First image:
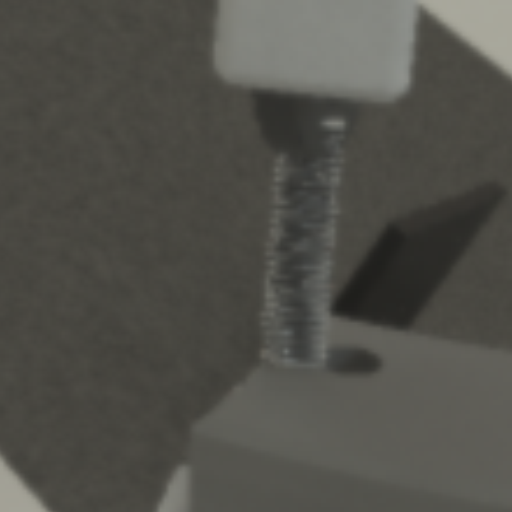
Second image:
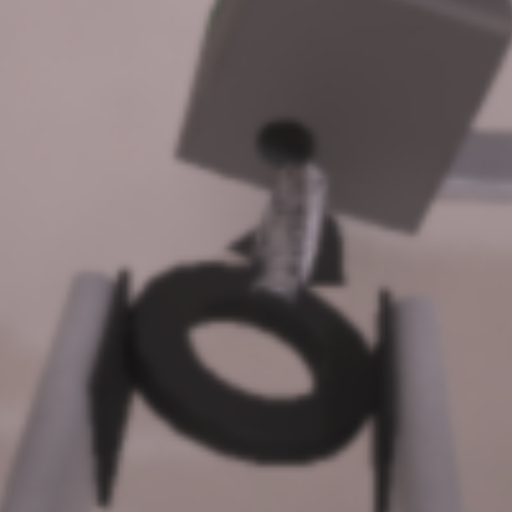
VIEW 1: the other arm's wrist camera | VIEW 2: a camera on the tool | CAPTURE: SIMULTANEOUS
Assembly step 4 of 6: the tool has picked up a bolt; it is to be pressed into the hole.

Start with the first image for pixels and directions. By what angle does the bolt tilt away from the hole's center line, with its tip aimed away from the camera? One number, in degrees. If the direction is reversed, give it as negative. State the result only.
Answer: -7
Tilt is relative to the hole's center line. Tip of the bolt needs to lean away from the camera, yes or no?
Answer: Yes
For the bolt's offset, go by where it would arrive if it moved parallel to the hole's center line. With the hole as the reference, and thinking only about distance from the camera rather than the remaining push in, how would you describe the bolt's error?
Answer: Closer to the camera than the target
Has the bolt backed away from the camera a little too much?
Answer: No
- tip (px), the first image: (294, 359)
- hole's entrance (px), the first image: (348, 360)
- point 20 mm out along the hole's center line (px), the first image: (365, 157)
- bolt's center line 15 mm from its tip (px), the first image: (305, 201)
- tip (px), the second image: (303, 185)
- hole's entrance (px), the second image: (285, 144)
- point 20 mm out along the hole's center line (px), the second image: (276, 251)
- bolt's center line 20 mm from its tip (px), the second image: (271, 292)
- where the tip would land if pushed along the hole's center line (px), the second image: (303, 182)
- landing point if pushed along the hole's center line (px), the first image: (293, 364)
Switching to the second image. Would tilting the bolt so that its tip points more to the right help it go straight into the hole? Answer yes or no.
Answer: no
